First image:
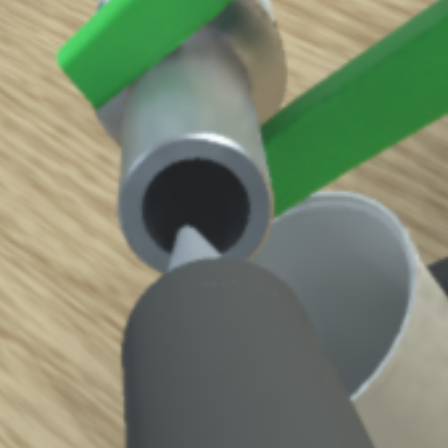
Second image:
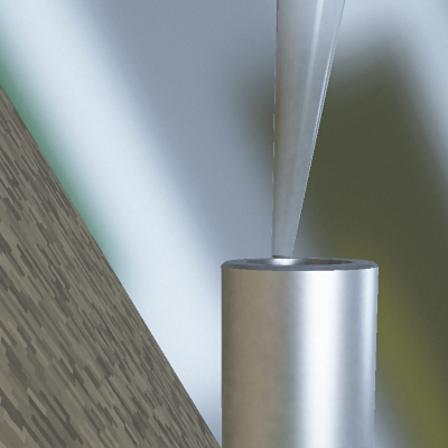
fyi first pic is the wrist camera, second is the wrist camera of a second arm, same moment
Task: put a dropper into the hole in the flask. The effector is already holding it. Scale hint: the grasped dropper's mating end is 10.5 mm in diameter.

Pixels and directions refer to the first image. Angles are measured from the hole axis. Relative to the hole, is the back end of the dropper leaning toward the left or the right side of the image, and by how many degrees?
Toward the right side, 2 degrees

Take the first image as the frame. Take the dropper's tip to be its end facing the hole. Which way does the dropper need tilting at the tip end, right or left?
Right

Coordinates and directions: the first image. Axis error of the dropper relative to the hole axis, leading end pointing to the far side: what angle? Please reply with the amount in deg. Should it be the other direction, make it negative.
9

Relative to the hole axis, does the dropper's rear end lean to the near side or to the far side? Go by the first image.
Near side

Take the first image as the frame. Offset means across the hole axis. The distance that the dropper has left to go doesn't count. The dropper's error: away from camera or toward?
Away from the camera.

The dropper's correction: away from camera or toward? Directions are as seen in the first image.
Toward the camera.
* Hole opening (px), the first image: (195, 209)
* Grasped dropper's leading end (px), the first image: (187, 236)
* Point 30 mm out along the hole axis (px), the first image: (203, 320)
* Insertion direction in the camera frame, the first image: [0.00, -0.23, 0.97]
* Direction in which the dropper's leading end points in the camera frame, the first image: [-0.04, -0.08, 1.00]
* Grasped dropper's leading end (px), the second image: (281, 257)
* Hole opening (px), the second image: (298, 261)
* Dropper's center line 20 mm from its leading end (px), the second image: (304, 57)
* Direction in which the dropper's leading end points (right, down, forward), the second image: [-0.09, 0.96, 0.28]
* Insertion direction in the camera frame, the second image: [0.00, 0.99, 0.16]
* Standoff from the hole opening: 0.3 mm
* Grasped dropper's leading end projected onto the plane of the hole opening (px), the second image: (281, 260)
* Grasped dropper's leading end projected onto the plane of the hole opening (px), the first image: (187, 235)

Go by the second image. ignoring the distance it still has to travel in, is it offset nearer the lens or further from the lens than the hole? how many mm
further from the lens, 2.3 mm
